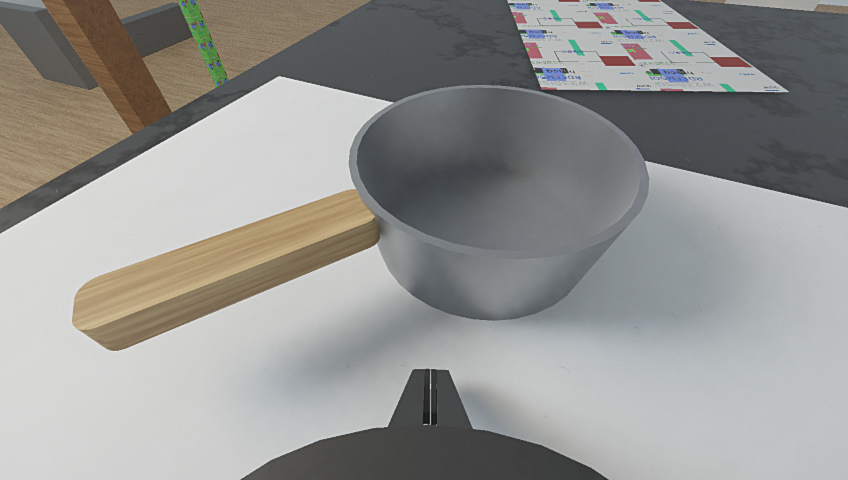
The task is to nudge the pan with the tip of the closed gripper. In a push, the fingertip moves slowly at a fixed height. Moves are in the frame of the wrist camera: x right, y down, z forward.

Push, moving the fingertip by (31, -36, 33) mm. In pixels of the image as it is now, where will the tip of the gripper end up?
(496, 271)

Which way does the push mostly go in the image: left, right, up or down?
up

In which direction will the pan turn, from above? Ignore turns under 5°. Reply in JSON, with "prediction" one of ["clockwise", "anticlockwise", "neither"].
{"prediction": "anticlockwise"}
